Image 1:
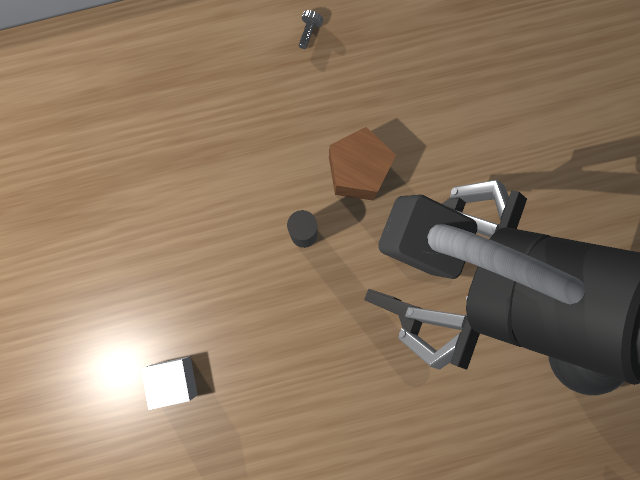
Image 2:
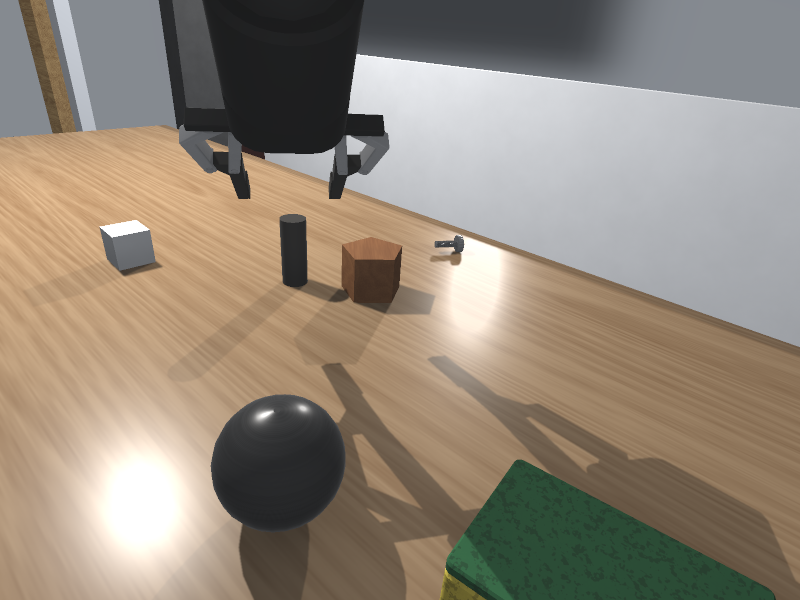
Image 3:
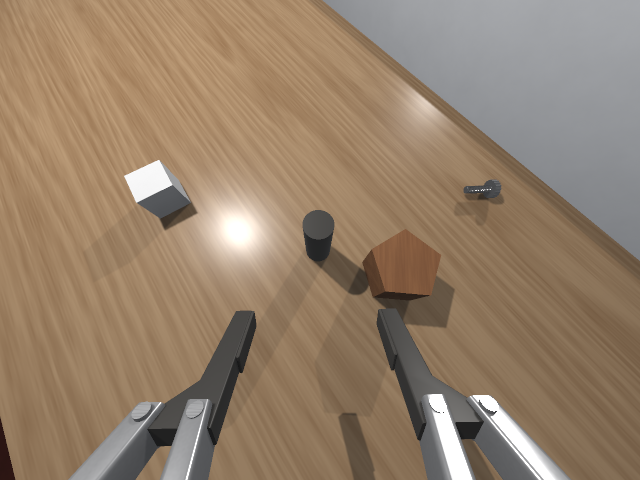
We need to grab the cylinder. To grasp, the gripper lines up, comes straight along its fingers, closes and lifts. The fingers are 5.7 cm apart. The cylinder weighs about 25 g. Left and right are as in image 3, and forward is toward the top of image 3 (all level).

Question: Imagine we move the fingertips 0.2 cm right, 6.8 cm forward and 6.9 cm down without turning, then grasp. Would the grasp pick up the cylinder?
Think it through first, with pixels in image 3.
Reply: Open fingertips: (285, 234) and (352, 234)
Their height above the table: 3.7 cm
Way in: clear.
The fingers overlap it by 2.4 cm from their tips.
Width at the pads: 2.3 cm
Once gripped, the pads press on it head-on.
Weight: about 25 g
Center of mass: (318, 239)
The pads can hold that.
Answer: Yes.
